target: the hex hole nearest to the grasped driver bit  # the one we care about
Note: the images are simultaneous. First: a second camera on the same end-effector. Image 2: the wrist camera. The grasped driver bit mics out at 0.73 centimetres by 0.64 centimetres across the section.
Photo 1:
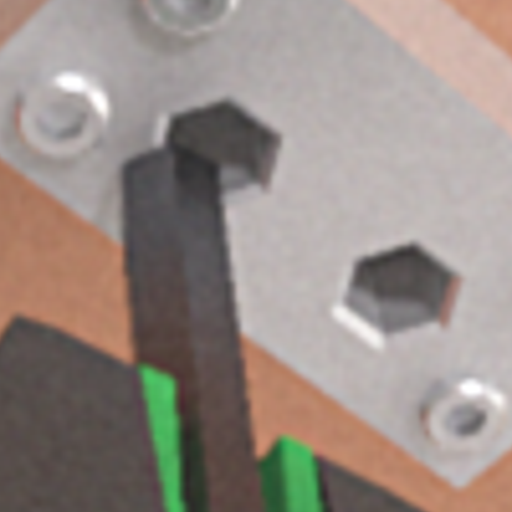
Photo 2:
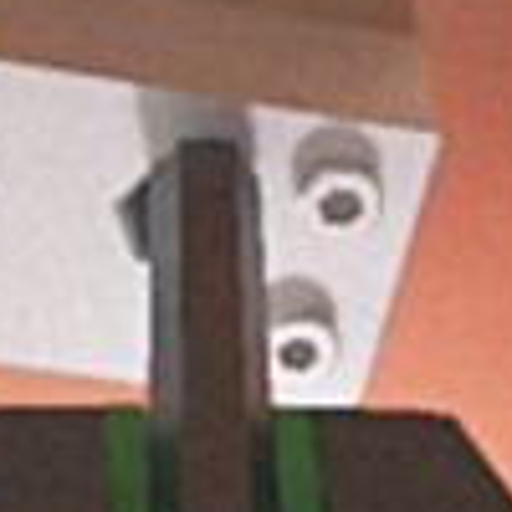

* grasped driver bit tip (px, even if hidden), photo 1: (168, 183)
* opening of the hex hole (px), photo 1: (214, 156)
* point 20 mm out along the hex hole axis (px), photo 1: (229, 337)
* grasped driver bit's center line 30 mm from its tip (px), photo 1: (199, 482)
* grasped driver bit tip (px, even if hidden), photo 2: (205, 177)
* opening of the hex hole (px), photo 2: (180, 216)
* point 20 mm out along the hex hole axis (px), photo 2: (193, 398)
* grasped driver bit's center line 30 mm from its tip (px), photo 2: (211, 461)
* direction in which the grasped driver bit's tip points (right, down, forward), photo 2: [-0.04, -0.61, 0.79]
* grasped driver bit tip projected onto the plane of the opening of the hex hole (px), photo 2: (205, 175)
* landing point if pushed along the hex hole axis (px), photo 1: (168, 181)

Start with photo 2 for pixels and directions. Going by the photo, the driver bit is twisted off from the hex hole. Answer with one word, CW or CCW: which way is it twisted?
CCW

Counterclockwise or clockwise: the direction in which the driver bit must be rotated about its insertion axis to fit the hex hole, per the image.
clockwise

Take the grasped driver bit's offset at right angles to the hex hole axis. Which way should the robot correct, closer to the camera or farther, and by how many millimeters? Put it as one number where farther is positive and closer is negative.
+3.0 mm

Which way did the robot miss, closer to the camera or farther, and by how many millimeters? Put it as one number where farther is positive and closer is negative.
-3.0 mm

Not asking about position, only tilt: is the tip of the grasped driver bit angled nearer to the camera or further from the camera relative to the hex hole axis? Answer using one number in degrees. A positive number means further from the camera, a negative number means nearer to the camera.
0

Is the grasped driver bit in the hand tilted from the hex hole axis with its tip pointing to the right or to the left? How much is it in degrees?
right, 2 degrees

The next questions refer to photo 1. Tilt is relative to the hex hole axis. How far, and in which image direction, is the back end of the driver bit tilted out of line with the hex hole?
2° to the right

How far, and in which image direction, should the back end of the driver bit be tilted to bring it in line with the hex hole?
2° to the left
